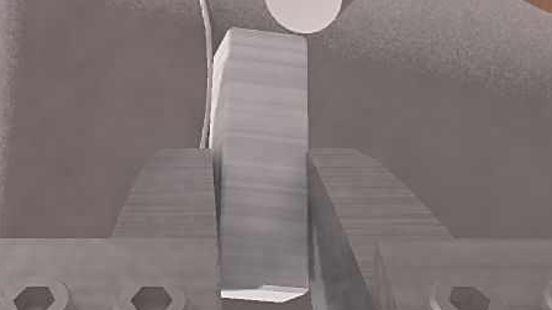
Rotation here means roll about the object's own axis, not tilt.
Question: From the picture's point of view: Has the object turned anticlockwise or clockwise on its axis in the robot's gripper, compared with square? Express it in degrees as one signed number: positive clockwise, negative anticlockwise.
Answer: 10
